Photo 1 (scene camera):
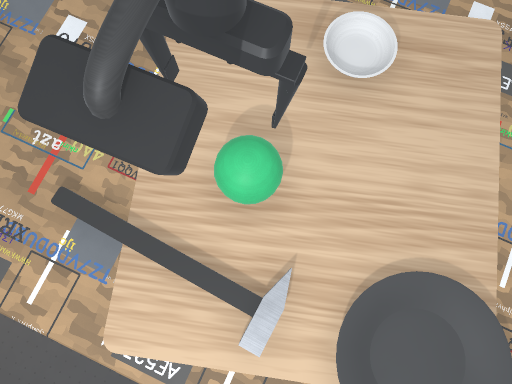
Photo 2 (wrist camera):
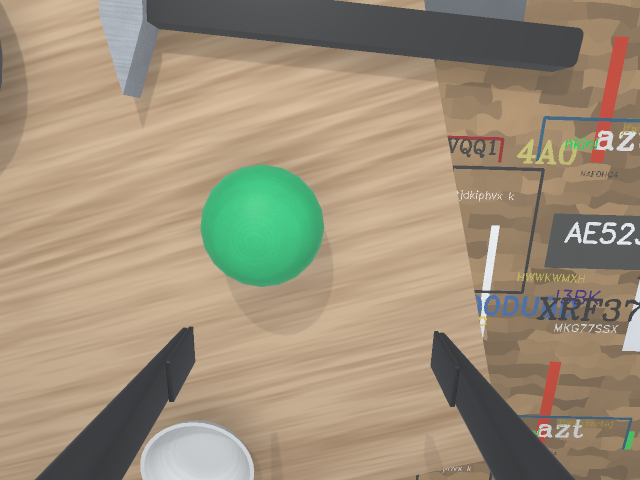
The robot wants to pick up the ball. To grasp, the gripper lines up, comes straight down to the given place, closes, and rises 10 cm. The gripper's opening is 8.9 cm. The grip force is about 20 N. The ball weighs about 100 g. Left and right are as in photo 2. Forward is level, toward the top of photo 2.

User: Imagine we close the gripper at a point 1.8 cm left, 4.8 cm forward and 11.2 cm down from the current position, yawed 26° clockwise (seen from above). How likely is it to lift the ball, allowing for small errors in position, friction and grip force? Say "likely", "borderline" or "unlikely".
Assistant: borderline
